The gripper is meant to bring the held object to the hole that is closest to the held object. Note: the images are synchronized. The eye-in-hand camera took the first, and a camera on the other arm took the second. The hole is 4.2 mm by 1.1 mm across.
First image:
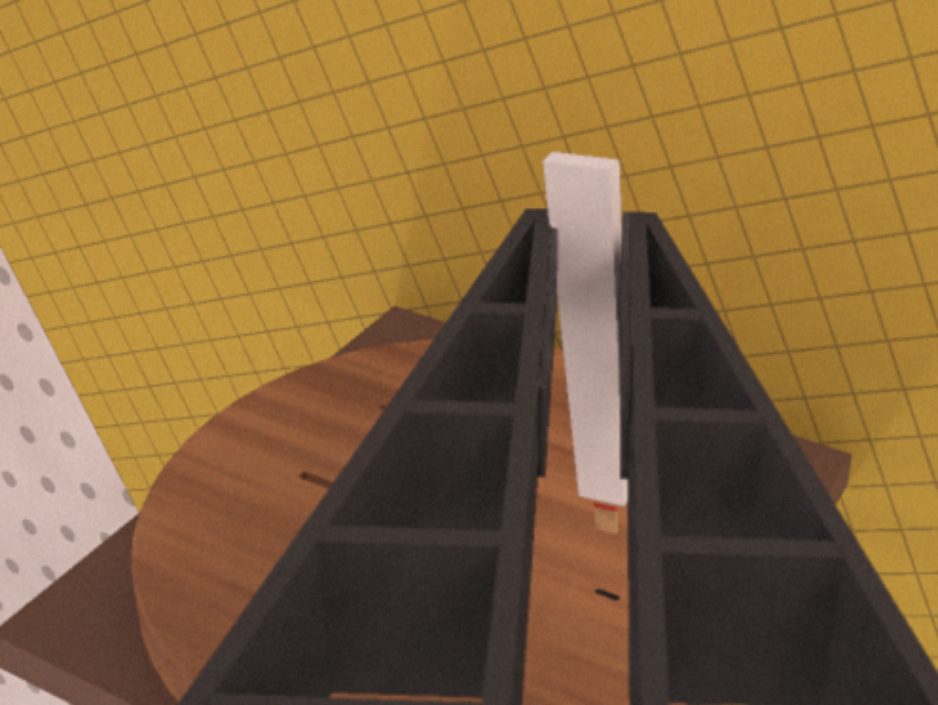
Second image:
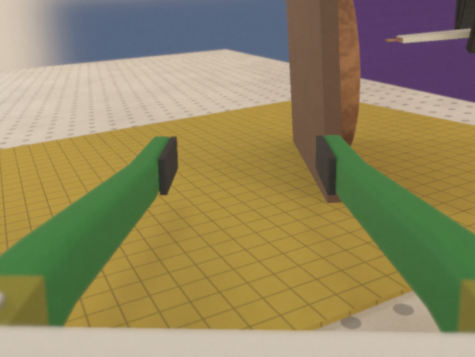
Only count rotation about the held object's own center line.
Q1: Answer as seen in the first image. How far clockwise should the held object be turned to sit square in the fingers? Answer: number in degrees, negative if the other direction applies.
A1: -23
